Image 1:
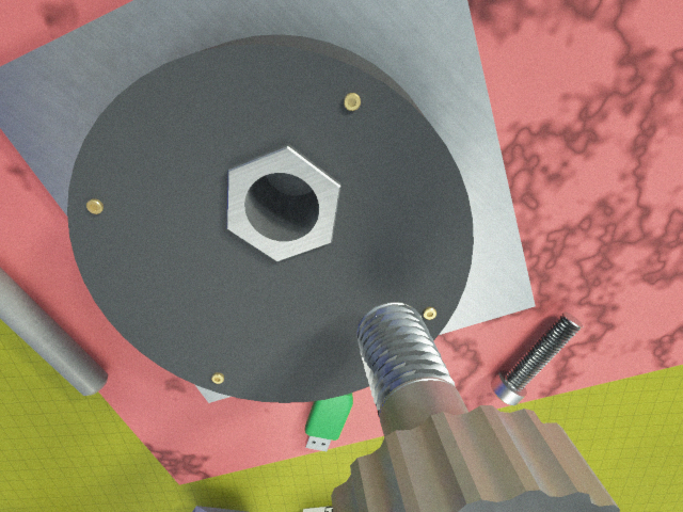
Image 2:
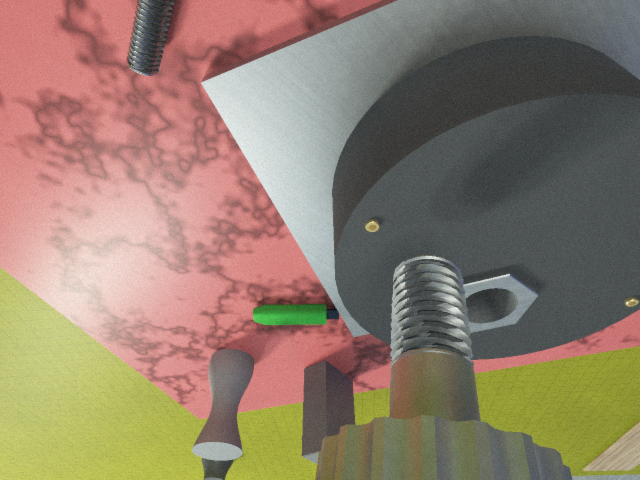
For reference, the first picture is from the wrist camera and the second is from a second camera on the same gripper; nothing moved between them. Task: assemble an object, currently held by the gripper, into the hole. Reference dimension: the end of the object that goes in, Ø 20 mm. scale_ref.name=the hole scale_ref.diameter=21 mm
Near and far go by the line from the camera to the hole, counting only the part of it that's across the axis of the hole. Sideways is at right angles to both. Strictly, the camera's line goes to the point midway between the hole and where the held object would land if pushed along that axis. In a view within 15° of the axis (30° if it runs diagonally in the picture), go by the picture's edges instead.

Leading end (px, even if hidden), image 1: (388, 328)
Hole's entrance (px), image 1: (282, 208)
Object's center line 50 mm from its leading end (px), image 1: (450, 488)
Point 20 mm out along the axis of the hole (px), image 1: (272, 241)
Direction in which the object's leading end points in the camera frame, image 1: [-0.15, -0.48, 0.87]
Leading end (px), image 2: (427, 276)
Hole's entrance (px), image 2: (488, 306)
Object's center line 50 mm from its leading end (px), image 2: (435, 459)
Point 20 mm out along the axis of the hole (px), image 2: (505, 355)
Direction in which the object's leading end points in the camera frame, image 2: [0.15, -0.69, 0.71]
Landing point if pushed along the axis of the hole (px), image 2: (419, 244)
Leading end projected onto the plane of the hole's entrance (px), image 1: (385, 301)

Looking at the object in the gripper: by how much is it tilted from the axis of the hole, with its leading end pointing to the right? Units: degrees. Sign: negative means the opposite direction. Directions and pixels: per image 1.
-8

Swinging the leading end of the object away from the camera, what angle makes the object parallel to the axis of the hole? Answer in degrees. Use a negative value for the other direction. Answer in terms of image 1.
-1

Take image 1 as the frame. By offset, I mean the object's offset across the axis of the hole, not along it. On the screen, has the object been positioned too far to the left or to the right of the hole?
It has been positioned too far to the right.

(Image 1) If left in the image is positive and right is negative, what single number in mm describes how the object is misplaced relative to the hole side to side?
-31.1 mm

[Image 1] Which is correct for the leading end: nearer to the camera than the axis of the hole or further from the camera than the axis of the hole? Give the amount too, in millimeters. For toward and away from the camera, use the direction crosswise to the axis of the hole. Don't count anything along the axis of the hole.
Further, 31.1 mm

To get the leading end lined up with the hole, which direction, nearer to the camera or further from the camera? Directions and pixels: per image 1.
Nearer

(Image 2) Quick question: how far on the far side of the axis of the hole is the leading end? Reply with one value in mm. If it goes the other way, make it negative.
-41.2
